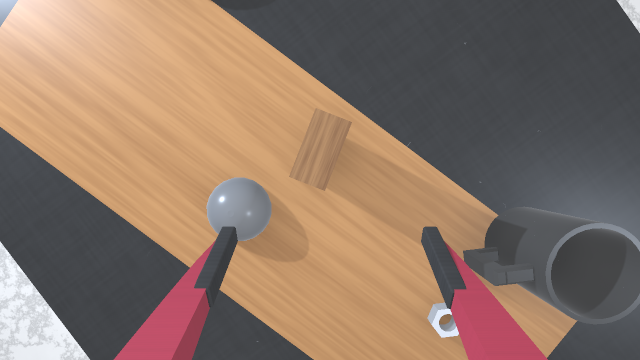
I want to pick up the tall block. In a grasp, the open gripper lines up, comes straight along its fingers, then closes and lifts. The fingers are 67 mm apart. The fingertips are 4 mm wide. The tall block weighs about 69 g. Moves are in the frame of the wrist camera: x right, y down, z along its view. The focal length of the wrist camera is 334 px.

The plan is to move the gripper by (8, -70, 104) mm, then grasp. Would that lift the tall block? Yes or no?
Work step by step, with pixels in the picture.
Open fingertips: (287, 106) and (386, 105)
Their height above the table: 85 mm
Way in: clear.
The fingers overlap it by 23 mm from their tips.
They meet a corner or a slope.
That's too steep for friction to hold.
Answer: No

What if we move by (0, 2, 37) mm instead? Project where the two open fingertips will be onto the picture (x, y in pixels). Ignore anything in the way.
(256, 224) and (397, 224)

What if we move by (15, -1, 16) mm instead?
(281, 225) and (445, 225)
